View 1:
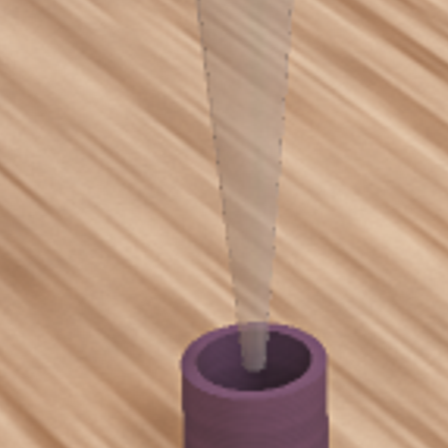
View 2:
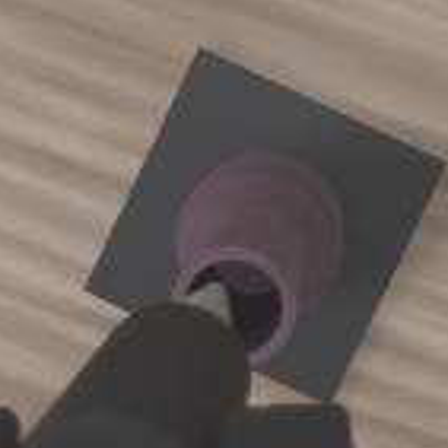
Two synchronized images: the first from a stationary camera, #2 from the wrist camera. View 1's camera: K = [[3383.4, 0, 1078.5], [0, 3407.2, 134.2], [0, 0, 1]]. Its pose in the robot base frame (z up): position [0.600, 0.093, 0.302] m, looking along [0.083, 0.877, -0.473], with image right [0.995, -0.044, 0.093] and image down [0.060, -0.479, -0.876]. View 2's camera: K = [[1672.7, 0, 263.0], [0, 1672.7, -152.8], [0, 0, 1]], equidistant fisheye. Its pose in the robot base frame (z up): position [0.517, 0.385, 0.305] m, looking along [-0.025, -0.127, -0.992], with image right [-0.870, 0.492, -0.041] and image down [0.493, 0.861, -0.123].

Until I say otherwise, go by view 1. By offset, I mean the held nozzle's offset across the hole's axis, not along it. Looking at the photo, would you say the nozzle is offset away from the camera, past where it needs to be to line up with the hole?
No
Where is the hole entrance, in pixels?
(254, 360)
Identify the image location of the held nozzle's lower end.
(254, 365)
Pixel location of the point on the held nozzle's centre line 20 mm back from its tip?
(249, 202)
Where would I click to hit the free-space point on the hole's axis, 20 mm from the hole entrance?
(250, 199)
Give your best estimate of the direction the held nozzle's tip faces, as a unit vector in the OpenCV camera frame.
[-0.09, 0.88, 0.47]
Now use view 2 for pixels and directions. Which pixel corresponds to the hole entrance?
(232, 308)
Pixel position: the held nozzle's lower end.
(216, 291)
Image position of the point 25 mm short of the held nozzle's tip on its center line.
(200, 323)
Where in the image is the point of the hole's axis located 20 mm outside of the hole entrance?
(221, 335)
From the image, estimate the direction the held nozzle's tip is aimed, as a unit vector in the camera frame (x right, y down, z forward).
[0.04, 0.12, 0.99]
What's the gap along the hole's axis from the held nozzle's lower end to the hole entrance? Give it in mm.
1 mm
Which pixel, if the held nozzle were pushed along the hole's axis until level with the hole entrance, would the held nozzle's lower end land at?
(217, 289)
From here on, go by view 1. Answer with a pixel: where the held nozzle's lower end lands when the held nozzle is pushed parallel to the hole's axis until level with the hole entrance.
(254, 375)
